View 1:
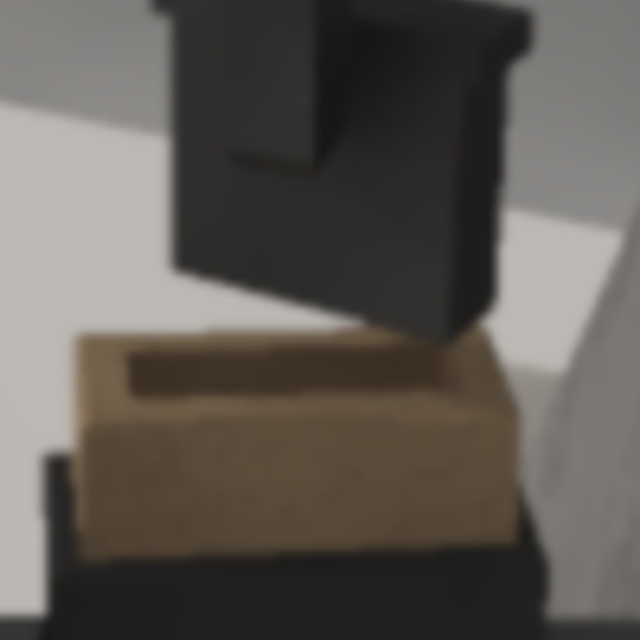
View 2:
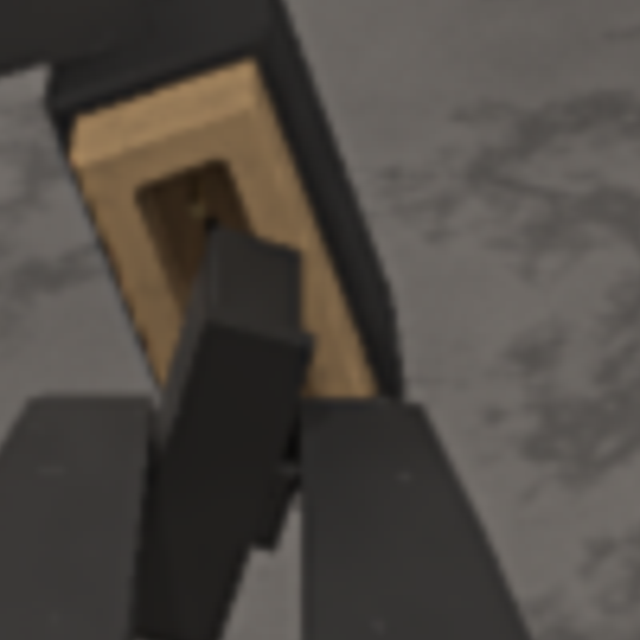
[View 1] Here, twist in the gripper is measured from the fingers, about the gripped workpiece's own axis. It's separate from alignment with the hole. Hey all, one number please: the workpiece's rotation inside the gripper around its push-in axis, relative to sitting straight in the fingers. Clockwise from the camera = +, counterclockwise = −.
15°

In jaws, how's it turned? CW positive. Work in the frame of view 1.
+15°

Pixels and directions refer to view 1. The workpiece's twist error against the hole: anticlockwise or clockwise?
The twist error is clockwise.

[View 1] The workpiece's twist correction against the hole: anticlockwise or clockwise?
The twist correction is anticlockwise.

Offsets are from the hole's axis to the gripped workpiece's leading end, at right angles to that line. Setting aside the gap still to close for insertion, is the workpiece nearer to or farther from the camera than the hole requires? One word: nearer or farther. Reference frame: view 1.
nearer

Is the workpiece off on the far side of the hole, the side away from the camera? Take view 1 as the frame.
No

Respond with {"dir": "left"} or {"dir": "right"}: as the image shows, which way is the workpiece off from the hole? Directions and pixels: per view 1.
{"dir": "right"}
